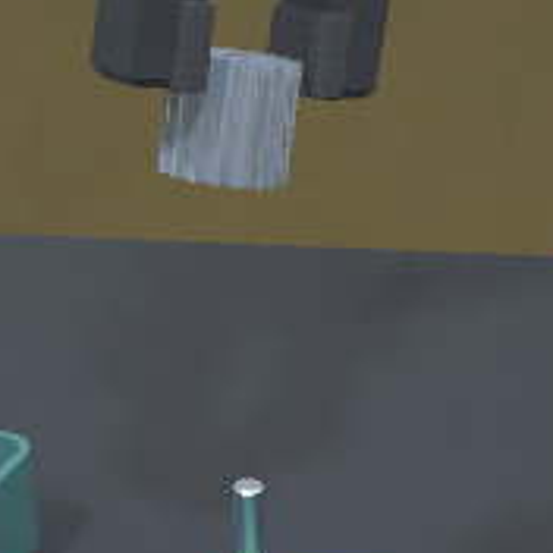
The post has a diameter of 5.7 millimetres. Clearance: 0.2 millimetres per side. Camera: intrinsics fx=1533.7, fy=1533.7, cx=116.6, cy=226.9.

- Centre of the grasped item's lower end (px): (221, 175)
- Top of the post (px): (248, 485)
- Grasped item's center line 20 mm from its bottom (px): (236, 63)
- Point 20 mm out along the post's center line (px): (244, 388)
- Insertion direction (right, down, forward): [0.07, 0.94, 0.34]
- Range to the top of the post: 29.2 cm

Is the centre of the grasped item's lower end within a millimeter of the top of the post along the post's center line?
No
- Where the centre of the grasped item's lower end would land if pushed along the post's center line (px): (234, 473)
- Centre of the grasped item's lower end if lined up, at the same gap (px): (235, 183)

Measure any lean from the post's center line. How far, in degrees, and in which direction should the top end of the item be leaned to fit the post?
10° to the left

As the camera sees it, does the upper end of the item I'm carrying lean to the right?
Yes

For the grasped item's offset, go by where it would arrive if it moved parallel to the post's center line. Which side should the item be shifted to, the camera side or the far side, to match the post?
The camera side, 4.7 mm.

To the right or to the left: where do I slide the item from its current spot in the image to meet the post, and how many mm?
To the right, 2.4 mm

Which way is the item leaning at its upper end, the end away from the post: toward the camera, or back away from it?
Back away from it
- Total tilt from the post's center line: 13°
